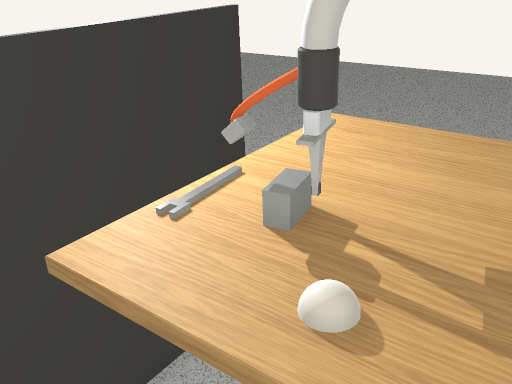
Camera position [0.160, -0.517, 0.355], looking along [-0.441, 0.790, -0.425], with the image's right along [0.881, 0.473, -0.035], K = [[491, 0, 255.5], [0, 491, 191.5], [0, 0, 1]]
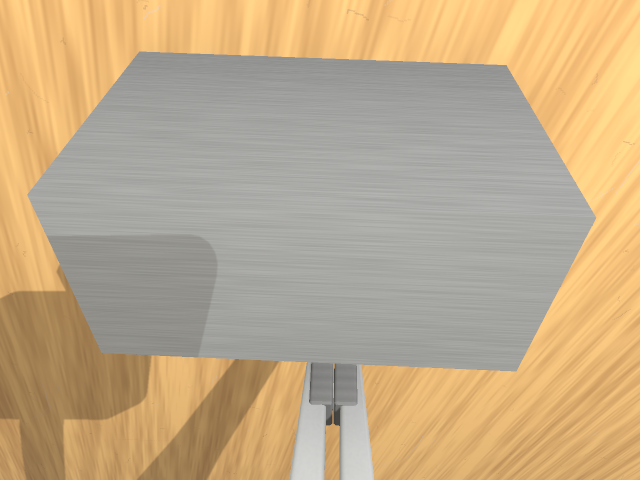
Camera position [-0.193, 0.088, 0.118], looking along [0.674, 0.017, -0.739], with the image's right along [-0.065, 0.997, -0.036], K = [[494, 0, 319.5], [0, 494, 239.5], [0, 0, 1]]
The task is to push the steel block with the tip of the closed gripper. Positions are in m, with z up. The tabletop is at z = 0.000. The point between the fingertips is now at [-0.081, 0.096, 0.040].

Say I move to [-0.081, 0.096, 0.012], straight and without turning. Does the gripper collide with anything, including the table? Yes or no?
No

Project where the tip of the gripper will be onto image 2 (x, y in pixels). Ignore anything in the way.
[335, 275]

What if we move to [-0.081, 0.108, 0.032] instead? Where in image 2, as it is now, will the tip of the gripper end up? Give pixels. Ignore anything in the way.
[376, 330]
